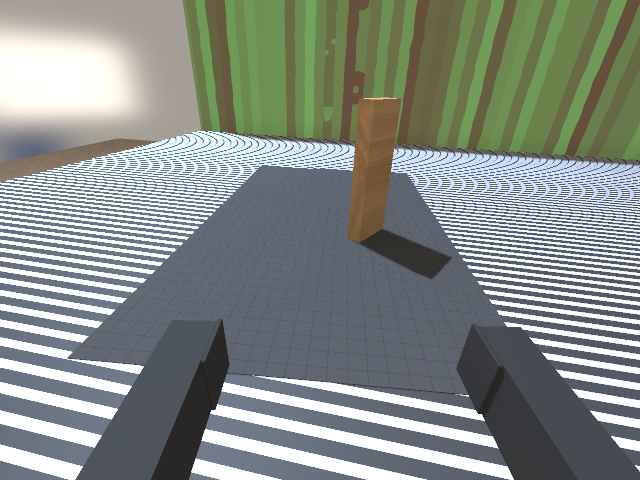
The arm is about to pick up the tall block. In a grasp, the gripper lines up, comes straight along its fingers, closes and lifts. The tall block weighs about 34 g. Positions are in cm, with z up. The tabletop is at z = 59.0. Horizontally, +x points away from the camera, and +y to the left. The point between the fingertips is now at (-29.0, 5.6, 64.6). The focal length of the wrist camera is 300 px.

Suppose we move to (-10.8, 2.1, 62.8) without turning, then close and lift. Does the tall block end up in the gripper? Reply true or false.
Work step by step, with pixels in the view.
Open fingertips: (329, 193) and (408, 195)
Their height above the table: 3.8 cm
Way in: clear.
The fingers overlap it by 1.6 cm from their tips.
Width at the pads: 2.2 cm
Once gripped, the pads press on it head-on.
Weight: about 34 g
Center of mass: (372, 172)
The pads can hold that.
Answer: true

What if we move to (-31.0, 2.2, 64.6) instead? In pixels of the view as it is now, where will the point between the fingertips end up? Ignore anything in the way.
(500, 416)

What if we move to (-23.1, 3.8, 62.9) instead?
(371, 277)

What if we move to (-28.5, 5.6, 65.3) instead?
(346, 315)

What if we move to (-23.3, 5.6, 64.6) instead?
(336, 247)
